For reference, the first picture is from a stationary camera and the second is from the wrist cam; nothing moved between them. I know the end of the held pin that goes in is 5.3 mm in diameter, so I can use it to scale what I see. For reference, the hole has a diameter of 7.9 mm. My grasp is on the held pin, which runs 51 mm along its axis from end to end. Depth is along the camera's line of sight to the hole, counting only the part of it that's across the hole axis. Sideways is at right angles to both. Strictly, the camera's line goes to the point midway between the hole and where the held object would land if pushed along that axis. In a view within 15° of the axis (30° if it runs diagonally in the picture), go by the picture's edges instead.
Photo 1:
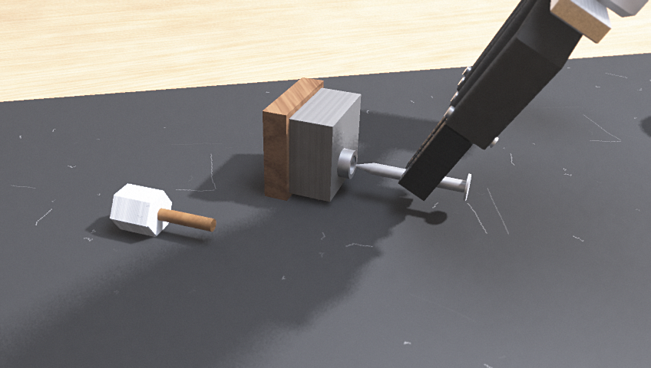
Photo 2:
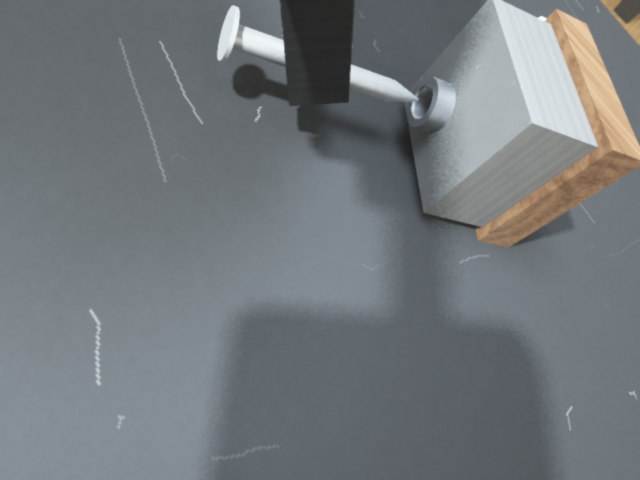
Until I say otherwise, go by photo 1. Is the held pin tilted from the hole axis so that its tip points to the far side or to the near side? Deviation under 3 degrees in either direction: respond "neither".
neither
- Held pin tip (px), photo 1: [356, 165]
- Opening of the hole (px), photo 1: [353, 164]
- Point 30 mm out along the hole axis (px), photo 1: [417, 177]
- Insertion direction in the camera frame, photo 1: [-0.94, -0.20, 0.28]
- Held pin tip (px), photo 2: [417, 99]
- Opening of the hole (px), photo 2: [421, 101]
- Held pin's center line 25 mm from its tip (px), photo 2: [331, 69]
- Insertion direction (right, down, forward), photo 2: [0.89, 0.18, 0.42]
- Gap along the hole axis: 1.4 mm
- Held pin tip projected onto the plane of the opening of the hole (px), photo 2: [421, 101]
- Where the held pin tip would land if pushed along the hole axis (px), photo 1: [353, 164]
